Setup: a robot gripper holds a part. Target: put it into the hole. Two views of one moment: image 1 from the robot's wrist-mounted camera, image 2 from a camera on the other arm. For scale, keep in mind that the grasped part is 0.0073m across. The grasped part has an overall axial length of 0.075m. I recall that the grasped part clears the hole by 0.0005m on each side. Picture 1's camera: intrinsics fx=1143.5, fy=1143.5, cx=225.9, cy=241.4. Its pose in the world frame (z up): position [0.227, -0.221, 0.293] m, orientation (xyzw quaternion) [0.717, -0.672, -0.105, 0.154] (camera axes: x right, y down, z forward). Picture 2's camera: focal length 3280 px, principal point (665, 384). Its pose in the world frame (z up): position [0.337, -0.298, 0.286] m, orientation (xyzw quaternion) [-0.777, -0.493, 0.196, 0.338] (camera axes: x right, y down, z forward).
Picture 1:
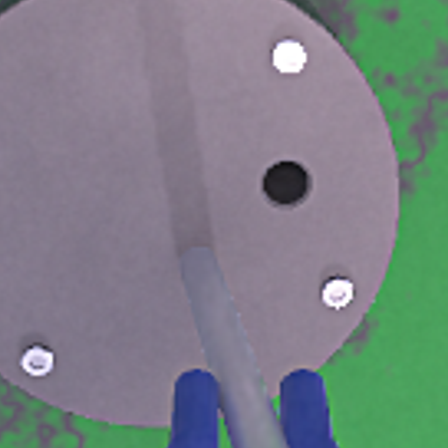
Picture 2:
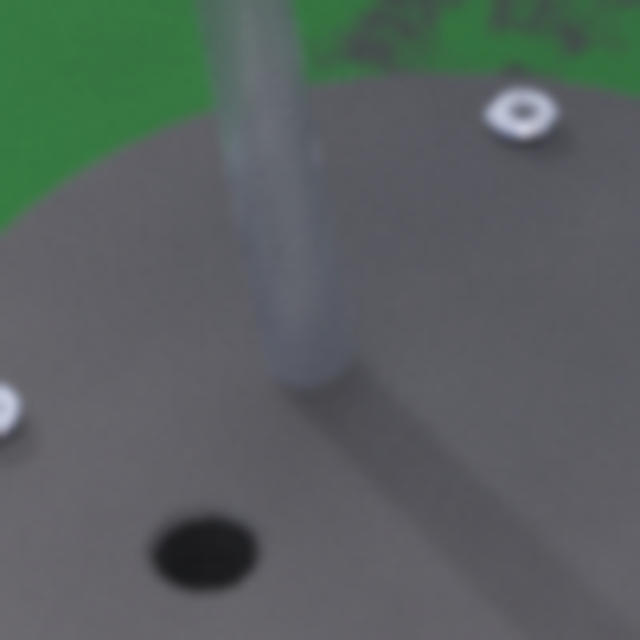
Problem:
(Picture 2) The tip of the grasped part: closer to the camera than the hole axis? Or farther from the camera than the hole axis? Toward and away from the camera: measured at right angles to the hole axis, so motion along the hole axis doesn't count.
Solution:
farther
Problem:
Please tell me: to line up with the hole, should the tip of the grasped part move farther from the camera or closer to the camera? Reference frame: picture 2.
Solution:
closer
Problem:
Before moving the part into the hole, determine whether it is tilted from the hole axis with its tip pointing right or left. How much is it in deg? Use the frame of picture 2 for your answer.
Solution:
right, 5°
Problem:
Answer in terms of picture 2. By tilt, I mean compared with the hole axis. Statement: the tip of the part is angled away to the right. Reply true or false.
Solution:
true
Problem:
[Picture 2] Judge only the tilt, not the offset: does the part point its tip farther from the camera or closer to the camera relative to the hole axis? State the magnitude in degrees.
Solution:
farther, 2°
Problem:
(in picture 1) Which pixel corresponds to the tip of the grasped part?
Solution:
(198, 264)
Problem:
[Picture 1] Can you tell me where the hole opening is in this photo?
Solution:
(286, 184)
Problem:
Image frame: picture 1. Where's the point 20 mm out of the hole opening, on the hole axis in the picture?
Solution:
(298, 221)
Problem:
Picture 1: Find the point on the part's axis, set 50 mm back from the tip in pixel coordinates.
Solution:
(241, 391)
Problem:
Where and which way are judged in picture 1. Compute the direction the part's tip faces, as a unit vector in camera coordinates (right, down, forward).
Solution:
[-0.15, -0.35, 0.92]
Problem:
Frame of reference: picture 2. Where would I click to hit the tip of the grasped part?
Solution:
(309, 355)
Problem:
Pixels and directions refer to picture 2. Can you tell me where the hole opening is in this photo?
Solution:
(206, 548)
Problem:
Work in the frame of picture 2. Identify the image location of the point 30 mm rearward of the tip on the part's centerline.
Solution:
(259, 88)
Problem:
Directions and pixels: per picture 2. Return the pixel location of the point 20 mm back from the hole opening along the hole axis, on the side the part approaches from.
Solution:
(188, 366)
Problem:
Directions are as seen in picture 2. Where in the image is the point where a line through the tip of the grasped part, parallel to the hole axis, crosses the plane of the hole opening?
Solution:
(309, 365)
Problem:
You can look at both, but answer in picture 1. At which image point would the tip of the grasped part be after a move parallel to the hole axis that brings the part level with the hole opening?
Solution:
(197, 262)
